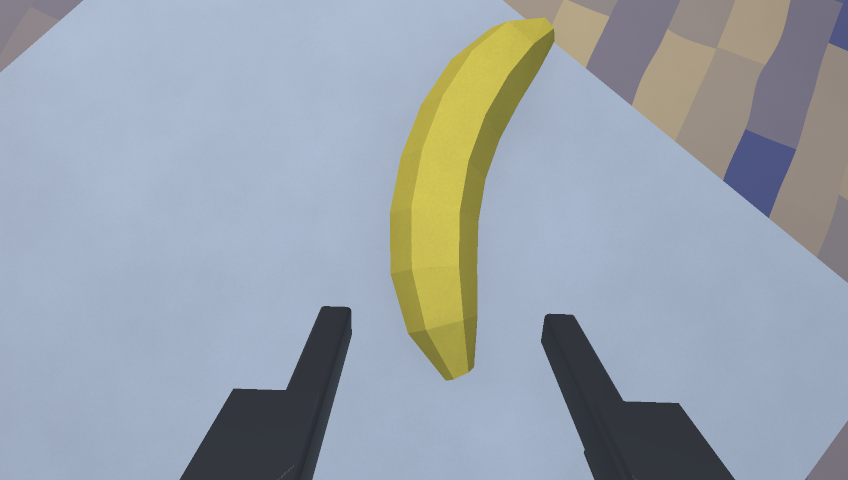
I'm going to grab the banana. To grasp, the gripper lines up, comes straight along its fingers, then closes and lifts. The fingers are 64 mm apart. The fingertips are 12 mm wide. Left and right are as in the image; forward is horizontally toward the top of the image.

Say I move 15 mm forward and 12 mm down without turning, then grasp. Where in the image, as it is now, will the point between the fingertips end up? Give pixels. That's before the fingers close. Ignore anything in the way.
(443, 281)

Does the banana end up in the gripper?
Yes
